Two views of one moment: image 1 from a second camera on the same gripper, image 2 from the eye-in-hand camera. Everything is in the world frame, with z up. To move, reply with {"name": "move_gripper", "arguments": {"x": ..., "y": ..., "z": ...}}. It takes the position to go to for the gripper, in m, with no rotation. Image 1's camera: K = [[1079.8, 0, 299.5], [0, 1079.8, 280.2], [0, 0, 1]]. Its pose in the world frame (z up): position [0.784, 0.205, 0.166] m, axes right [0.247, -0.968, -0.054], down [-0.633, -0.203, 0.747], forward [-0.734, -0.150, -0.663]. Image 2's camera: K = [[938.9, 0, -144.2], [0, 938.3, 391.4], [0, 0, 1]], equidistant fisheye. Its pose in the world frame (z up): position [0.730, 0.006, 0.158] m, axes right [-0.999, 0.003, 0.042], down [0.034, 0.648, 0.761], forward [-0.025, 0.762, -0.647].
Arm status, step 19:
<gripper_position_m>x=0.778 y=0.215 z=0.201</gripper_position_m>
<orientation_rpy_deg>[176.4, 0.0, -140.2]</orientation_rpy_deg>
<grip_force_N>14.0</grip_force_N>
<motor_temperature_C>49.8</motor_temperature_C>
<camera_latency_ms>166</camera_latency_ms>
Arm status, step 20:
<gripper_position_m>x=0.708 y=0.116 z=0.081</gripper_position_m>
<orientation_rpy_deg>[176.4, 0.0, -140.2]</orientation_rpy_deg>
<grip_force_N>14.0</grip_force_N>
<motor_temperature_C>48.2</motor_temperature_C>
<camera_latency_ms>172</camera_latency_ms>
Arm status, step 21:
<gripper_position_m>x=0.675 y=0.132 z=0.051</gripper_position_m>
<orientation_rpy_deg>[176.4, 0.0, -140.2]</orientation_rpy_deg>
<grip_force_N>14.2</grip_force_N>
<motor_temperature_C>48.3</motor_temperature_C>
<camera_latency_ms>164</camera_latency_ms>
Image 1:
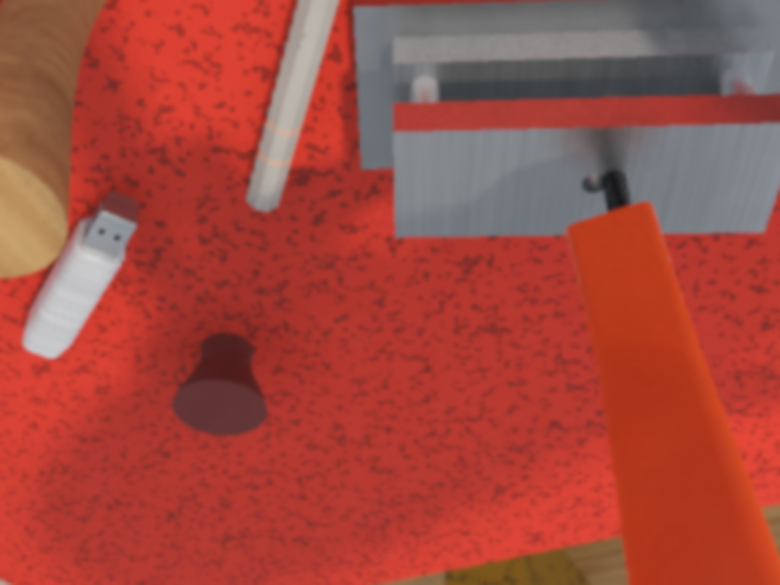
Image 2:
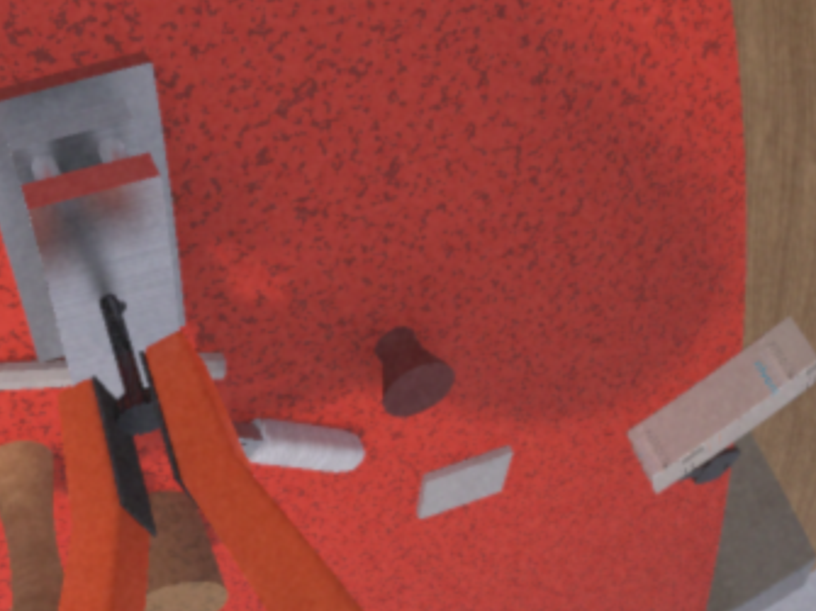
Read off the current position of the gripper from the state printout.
x=0.675 y=0.132 z=0.051
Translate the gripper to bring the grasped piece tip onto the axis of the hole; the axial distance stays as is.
{"name": "move_gripper", "arguments": {"x": 0.673, "y": 0.134, "z": 0.051}}
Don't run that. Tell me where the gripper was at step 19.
x=0.778 y=0.215 z=0.201
